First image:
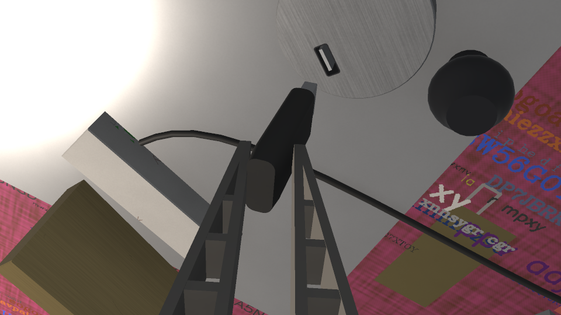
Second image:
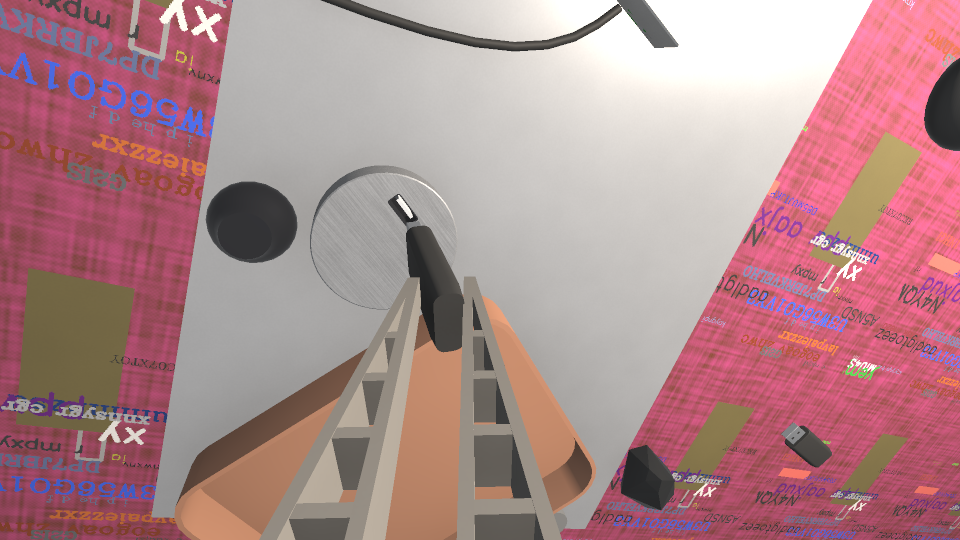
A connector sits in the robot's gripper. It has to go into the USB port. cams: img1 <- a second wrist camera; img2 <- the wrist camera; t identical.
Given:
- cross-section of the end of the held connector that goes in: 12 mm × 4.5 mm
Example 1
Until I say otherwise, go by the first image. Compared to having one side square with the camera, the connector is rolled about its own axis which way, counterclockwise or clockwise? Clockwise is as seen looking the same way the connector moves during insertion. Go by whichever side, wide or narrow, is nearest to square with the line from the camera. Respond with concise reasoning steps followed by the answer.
Across its leading end, its midline runs from (303, 96) to (315, 99)
Square to the camera, that would run from (303, 94) to (315, 101)
So it's rolled about 20° counterclockwise
Final answer: Counterclockwise
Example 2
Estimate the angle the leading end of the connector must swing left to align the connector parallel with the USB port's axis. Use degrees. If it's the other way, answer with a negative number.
3
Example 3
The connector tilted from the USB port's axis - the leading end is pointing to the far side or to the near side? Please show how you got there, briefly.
If it were straight, the connector would be seen about 32° from end-on
It's seen about 29° from end-on
Its tail end leans 32 - 29 = 3° to the near side, so its leading end points to the far side
Final answer: Far side
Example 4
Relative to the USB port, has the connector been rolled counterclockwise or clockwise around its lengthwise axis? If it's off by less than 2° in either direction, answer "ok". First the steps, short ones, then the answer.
Across its leading end, its midline runs from (303, 96) to (315, 99)
Matched to the USB port, that would run from (303, 99) to (315, 95)
So it's rolled about 31° clockwise
Final answer: Clockwise
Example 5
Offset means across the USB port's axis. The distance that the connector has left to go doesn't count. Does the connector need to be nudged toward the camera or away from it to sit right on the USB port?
Away from it
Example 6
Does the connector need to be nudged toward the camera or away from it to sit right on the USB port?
Away from it
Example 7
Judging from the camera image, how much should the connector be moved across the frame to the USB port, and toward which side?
0.6 mm toward the right
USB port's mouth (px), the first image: (327, 60)
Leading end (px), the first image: (309, 97)
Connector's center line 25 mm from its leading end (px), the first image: (289, 132)
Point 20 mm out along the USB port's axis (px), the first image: (316, 84)
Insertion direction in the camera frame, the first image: [0.26, -0.59, 0.77]
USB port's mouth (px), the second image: (403, 210)
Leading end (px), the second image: (413, 237)
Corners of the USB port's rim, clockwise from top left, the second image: (388, 201), (398, 194), (417, 218), (407, 226)
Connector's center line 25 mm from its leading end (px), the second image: (427, 270)
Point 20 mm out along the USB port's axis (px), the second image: (408, 225)
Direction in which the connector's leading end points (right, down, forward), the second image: [-0.28, -0.45, 0.85]
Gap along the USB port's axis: 31.2 mm
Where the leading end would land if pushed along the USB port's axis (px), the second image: (404, 212)
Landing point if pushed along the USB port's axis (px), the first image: (326, 58)
